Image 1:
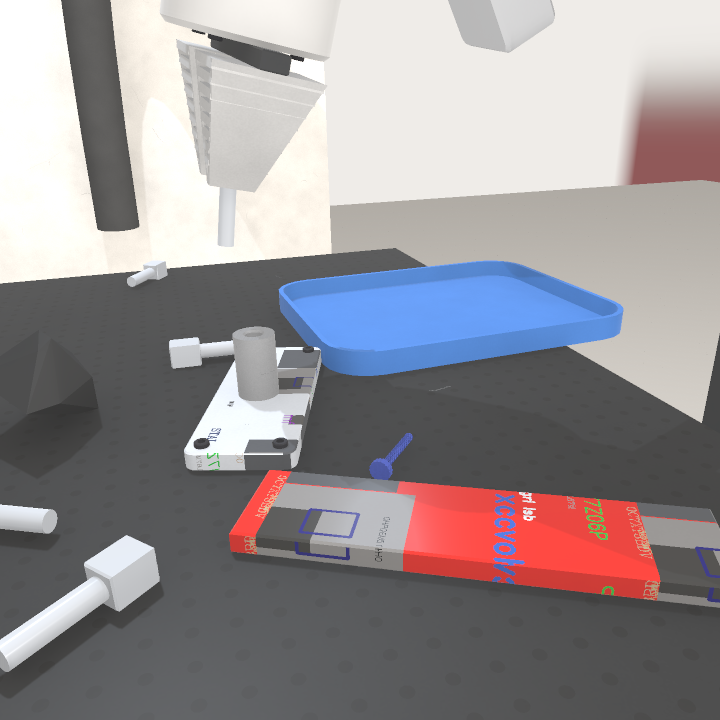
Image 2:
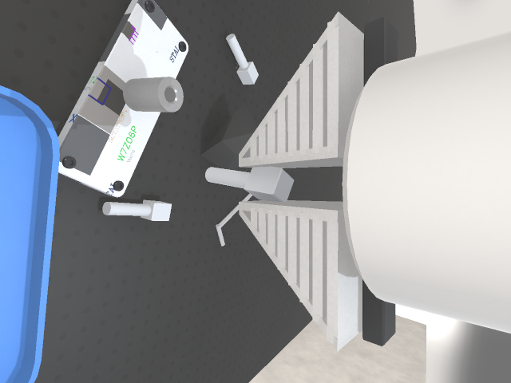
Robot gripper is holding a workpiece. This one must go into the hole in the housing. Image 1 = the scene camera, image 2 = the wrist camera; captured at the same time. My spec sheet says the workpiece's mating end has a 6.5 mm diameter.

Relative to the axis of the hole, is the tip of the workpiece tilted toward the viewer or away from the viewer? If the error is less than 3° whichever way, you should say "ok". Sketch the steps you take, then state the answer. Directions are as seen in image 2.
Tip at (210, 174)
30 mm back along its center line: (265, 183)
If it were straight, that would be at (271, 184)
The difference has a component of 5.5 px toward the viewer
At about 1.29 px/mm, that's 5.5 / 1.29 = 4.3 mm
Its back end leans asin(4.3 / 30) = 8° that way, so its tip points away from the viewer
Answer: away
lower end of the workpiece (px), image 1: (225, 245)
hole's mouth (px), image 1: (253, 333)
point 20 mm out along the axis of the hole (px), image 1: (248, 281)
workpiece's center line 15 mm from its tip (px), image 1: (227, 207)
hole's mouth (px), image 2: (171, 94)
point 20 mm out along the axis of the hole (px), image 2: (204, 94)
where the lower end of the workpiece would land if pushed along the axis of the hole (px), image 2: (167, 167)
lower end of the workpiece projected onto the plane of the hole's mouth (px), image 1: (232, 309)
